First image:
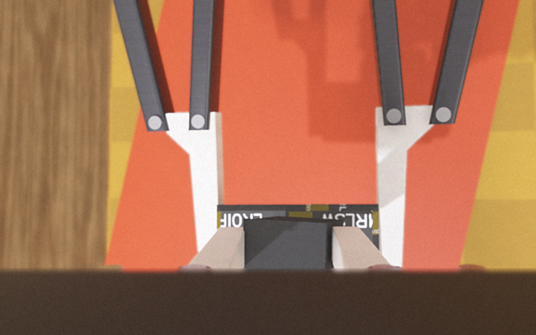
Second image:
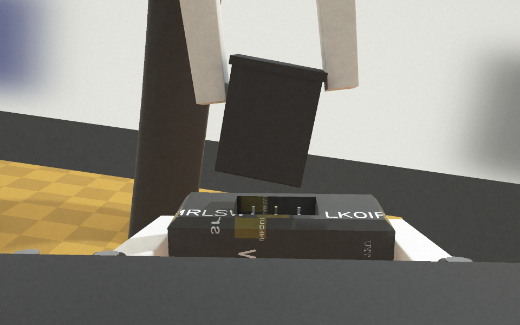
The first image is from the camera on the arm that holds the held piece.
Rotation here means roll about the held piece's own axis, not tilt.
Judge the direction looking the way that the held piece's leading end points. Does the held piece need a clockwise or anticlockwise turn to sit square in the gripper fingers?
anticlockwise
